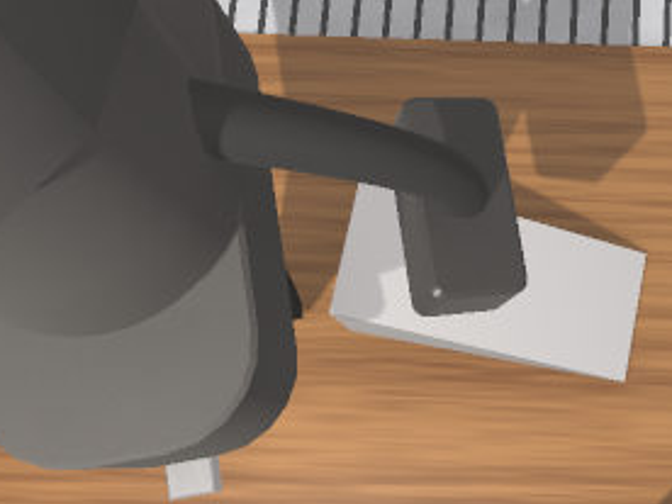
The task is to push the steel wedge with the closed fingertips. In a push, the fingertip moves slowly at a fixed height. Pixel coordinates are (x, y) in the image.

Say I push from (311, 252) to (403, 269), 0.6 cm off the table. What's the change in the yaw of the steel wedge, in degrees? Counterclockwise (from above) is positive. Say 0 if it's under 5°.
0

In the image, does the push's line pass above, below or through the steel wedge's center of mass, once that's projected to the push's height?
Through it

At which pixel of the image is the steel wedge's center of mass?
(458, 278)

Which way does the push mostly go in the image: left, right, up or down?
right
